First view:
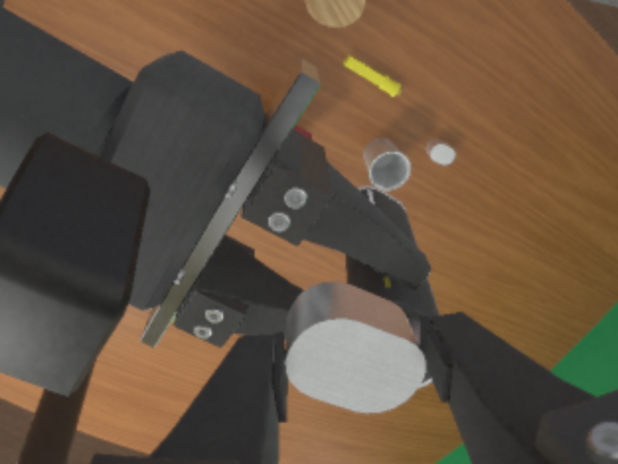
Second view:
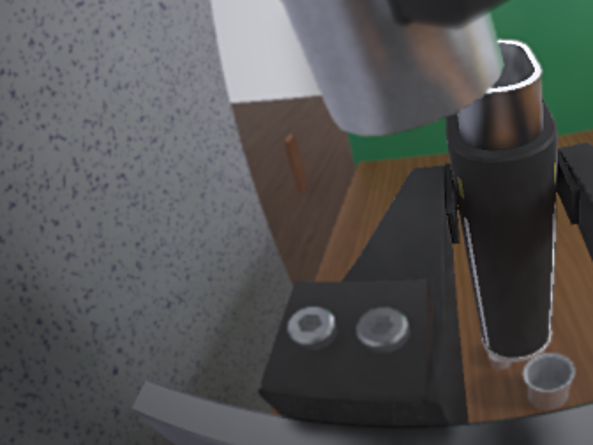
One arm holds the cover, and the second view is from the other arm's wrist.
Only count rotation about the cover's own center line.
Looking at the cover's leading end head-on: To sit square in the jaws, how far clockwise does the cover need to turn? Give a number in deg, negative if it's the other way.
32
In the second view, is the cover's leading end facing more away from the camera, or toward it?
Away
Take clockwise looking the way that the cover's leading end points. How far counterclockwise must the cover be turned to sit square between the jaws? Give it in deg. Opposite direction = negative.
32
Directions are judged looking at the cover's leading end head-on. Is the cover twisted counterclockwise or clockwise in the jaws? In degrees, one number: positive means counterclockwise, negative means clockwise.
32
